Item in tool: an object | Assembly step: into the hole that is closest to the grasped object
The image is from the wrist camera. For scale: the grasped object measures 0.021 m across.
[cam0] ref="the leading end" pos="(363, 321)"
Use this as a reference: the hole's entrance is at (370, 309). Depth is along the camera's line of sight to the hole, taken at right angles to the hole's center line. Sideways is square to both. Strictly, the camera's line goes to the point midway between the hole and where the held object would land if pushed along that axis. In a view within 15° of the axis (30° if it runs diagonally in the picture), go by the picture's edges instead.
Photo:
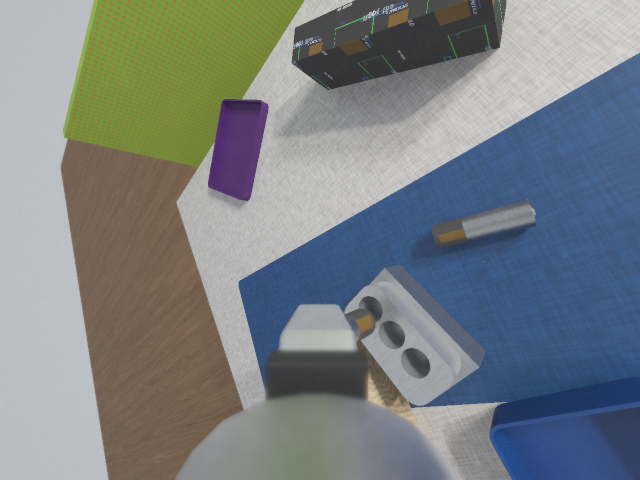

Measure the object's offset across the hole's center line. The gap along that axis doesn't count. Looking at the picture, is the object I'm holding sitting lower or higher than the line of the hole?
lower
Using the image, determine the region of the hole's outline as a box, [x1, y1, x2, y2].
[358, 296, 382, 322]
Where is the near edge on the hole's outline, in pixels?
(380, 304)
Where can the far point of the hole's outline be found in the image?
(360, 314)
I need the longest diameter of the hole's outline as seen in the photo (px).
28
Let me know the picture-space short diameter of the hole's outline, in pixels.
23
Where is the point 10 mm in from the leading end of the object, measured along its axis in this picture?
(357, 325)
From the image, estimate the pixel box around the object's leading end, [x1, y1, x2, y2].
[352, 308, 375, 335]
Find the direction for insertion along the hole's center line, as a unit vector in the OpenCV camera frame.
[0.61, 0.00, 0.79]
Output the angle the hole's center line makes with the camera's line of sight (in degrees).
30
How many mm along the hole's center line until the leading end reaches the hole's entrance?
13 mm
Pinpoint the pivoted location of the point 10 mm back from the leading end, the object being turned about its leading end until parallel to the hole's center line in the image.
(357, 325)
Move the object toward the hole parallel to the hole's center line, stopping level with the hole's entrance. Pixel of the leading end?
(371, 317)
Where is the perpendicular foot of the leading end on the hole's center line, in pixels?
(362, 312)
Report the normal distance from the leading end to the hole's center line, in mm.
7
